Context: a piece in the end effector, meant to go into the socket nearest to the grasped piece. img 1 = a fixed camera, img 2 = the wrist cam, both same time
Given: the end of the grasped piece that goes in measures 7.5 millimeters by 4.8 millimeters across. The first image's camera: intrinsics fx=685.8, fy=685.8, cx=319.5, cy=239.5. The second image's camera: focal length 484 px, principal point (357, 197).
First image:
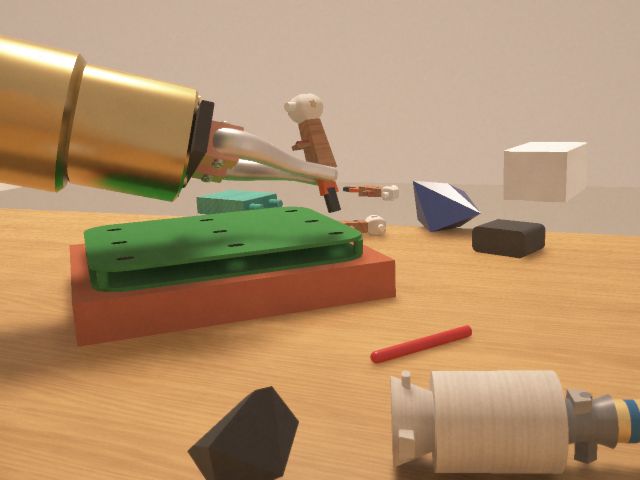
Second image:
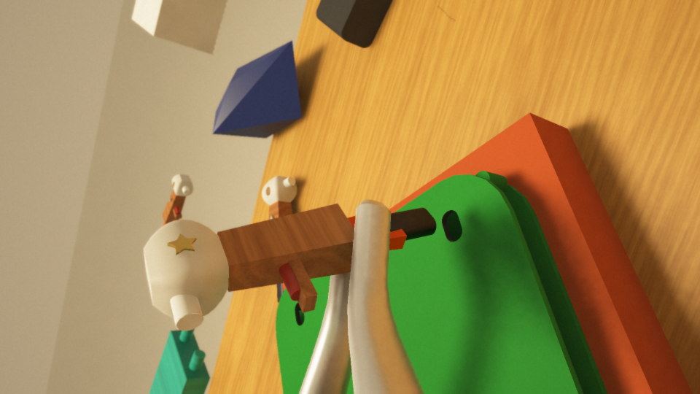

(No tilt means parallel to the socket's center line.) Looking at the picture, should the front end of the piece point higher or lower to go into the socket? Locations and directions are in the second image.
lower
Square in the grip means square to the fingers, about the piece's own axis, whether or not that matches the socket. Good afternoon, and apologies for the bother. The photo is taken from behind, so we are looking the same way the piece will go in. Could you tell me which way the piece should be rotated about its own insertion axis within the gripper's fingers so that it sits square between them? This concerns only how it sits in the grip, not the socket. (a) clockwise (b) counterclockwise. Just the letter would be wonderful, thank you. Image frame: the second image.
a
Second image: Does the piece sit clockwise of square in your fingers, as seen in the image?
No
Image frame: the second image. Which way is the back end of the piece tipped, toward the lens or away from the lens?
Away from the lens
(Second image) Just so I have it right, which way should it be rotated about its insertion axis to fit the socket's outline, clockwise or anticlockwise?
Clockwise
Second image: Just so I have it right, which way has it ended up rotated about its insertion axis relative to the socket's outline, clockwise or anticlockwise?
Anticlockwise
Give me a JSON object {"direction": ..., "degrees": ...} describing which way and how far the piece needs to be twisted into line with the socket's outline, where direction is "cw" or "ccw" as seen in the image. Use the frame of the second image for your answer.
{"direction": "cw", "degrees": 24}
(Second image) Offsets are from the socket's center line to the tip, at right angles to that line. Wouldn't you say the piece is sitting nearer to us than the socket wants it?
Yes
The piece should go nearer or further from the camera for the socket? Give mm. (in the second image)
Further, 2.8 mm.
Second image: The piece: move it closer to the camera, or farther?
Farther
